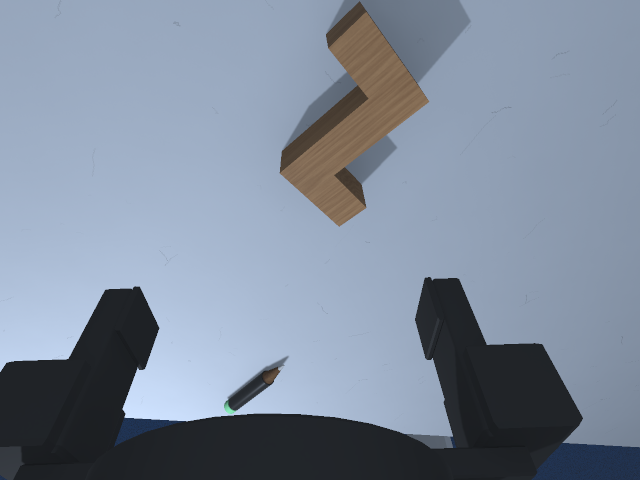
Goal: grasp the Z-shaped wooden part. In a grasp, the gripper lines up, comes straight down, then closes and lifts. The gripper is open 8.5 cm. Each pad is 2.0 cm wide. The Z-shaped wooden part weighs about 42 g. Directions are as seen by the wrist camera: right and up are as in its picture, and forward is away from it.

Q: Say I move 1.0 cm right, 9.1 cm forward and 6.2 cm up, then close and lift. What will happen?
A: It's held firmly, and lifts cleanly.

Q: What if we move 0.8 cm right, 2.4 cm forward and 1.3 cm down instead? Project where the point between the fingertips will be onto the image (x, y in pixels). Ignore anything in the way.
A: (311, 326)

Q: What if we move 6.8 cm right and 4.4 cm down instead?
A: (498, 442)

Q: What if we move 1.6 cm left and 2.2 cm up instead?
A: (234, 233)

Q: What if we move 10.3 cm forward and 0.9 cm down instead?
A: (300, 288)
